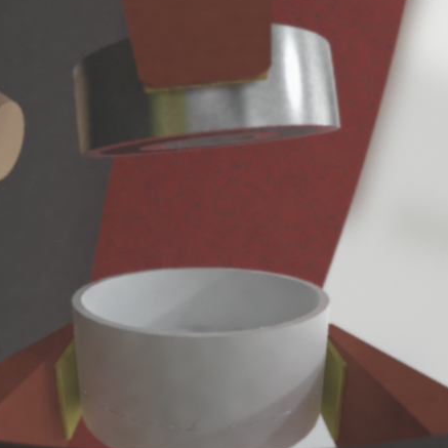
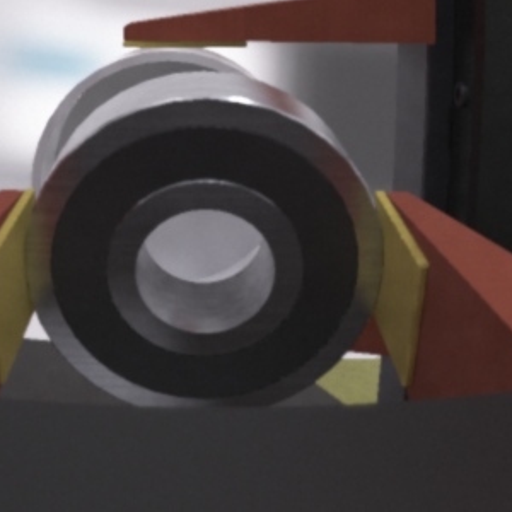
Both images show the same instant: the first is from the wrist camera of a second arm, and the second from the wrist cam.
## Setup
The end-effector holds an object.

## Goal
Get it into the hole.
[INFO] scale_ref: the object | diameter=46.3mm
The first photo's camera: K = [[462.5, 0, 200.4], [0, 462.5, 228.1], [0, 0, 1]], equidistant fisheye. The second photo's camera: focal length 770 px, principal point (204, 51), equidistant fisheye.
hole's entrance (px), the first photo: (200, 293)
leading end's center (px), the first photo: (210, 141)
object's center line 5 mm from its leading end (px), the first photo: (207, 114)
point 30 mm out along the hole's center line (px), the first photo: (200, 140)
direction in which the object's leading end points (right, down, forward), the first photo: [0.11, 0.99, 0.12]
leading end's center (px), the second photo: (203, 228)
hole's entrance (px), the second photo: (168, 190)
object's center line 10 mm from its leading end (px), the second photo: (204, 258)
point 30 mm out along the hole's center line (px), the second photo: (161, 240)
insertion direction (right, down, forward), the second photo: [-0.01, -0.06, 1.00]
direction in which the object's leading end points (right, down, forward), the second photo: [-0.02, -0.17, 0.99]
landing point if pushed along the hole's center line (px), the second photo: (201, 181)
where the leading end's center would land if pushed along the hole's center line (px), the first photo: (209, 301)
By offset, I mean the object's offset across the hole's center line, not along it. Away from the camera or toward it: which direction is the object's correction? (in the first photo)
Away from the camera.
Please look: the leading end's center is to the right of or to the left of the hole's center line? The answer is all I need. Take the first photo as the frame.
right
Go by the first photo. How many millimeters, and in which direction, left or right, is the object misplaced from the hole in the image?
2 mm, right
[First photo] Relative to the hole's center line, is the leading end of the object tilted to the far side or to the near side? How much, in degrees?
0°
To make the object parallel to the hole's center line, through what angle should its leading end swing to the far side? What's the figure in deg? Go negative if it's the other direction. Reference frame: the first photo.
0
